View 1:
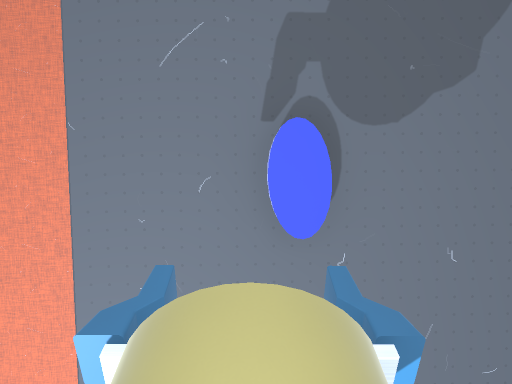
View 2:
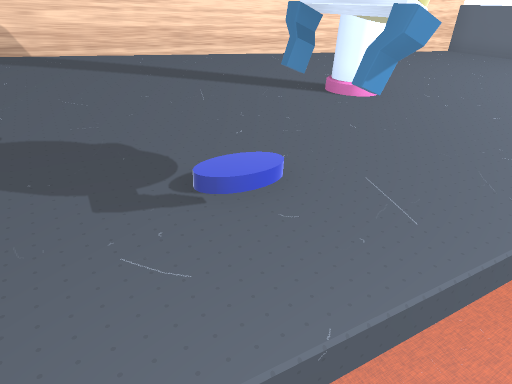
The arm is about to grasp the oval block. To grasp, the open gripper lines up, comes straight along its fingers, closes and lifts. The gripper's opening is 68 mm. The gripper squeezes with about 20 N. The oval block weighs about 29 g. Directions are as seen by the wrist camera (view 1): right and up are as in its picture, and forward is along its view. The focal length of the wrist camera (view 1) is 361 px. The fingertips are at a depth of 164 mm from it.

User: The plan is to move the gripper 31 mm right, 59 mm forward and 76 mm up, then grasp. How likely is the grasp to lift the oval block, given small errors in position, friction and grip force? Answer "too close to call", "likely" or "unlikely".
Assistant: too close to call

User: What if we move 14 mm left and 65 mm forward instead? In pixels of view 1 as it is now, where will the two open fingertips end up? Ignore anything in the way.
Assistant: (175, 256) and (283, 256)

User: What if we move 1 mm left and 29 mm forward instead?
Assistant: (185, 267) and (312, 268)

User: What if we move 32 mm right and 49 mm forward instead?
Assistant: (248, 261) and (363, 261)

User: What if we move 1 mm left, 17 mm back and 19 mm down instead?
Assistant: (163, 338) and (330, 338)

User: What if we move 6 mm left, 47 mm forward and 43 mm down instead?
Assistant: (183, 335) and (299, 335)

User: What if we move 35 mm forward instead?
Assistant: (189, 265) and (313, 266)

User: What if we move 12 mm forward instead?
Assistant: (181, 275) and (320, 275)

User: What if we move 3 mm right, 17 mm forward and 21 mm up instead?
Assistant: (190, 231) and (325, 231)
